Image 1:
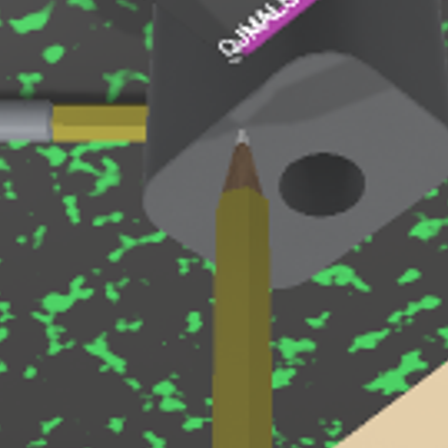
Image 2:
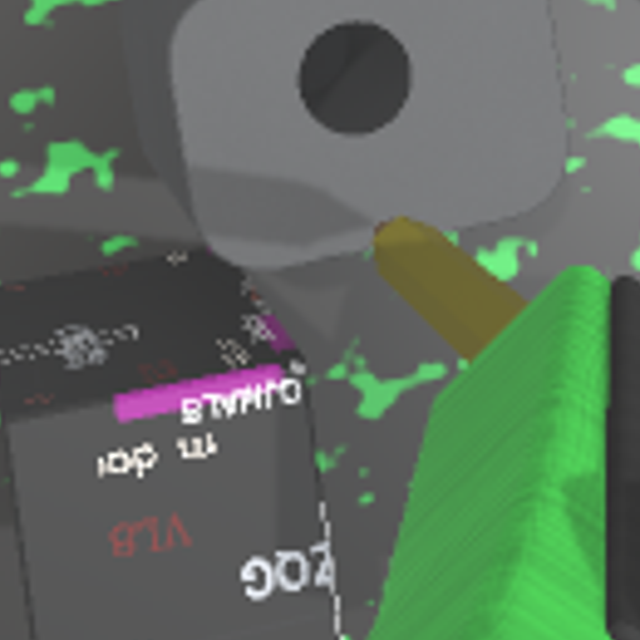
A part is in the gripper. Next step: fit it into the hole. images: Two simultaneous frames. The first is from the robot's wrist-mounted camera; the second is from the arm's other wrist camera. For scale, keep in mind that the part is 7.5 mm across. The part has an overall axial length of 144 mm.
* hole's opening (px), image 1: (322, 185)
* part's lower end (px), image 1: (242, 130)
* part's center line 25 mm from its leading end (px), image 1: (242, 256)
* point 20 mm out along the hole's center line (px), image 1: (326, 283)
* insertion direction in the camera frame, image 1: [0.00, -0.75, 0.66]
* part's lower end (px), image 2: (376, 225)
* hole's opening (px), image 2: (355, 78)
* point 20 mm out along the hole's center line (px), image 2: (390, 98)
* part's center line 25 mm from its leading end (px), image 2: (423, 266)
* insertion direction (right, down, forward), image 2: [-0.30, -0.01, 0.95]
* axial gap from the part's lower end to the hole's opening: 0.11 cm
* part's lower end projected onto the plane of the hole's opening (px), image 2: (375, 223)
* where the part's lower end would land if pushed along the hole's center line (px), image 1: (242, 125)
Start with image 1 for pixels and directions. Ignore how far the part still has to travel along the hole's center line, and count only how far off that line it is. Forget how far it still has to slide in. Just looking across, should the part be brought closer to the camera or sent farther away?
farther away
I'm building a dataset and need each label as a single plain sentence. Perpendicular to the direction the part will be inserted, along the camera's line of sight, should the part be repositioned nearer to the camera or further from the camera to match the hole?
It should be repositioned further from the camera.
